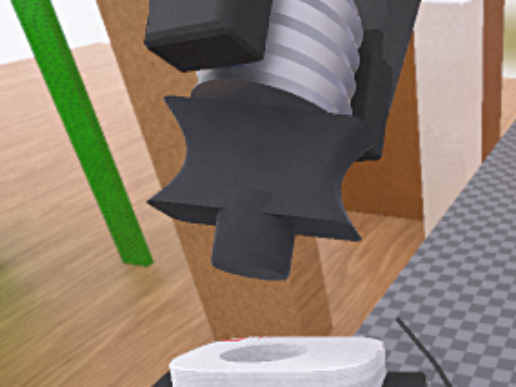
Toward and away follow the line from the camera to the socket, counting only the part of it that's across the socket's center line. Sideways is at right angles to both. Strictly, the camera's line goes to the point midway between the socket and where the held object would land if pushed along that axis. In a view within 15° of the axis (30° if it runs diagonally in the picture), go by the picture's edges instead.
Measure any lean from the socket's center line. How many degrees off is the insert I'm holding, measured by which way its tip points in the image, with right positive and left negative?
-13°
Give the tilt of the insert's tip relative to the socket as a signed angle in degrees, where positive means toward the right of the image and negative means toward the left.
-13°
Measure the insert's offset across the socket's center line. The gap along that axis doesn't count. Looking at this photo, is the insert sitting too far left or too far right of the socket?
It's sitting too far left.
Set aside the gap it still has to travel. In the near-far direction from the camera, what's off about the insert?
It's too far from the camera.
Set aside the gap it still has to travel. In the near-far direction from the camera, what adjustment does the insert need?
Move it nearer the camera.
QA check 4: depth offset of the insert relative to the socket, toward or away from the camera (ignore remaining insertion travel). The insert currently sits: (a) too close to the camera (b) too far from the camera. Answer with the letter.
b
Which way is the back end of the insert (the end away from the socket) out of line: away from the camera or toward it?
Away from the camera
